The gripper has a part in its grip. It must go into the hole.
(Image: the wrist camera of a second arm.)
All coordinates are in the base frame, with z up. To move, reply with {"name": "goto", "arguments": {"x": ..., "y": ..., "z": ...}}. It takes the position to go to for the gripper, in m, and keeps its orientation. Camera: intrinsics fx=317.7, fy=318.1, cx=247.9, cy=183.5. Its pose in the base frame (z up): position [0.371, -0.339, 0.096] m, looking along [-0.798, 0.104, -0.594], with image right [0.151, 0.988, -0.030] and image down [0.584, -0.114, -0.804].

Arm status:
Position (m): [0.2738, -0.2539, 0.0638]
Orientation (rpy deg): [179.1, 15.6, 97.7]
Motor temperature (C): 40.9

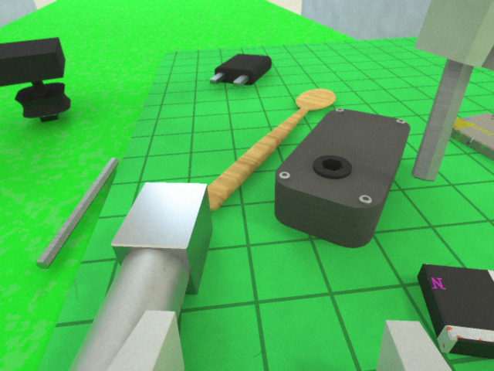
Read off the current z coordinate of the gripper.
0.0638 m

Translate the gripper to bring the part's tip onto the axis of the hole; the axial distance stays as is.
{"name": "goto", "arguments": {"x": 0.2540, "y": -0.2807, "z": 0.0638}}

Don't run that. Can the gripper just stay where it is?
{"name": "goto", "arguments": {"x": 0.2738, "y": -0.2539, "z": 0.0638}}
